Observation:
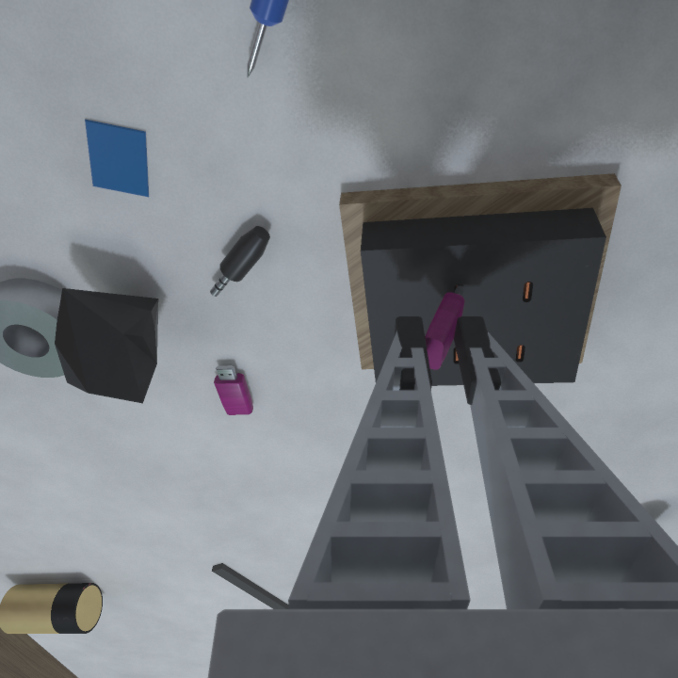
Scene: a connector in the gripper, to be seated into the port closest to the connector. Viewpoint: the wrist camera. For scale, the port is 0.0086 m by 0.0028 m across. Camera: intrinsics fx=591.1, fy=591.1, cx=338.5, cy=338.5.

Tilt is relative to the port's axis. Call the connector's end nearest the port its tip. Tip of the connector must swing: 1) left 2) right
1
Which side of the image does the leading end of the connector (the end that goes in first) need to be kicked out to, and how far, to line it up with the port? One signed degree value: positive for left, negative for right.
20°
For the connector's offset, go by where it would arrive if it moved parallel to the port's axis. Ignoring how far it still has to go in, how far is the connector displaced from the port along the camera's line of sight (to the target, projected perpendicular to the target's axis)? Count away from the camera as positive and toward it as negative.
-1.5 mm
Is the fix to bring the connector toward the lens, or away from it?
Away from the lens, 1.5 mm.
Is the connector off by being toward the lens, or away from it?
Toward the lens, 1.5 mm.
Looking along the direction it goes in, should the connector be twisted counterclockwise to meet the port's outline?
Yes.
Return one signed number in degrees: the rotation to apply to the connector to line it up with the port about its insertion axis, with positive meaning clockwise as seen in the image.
-7
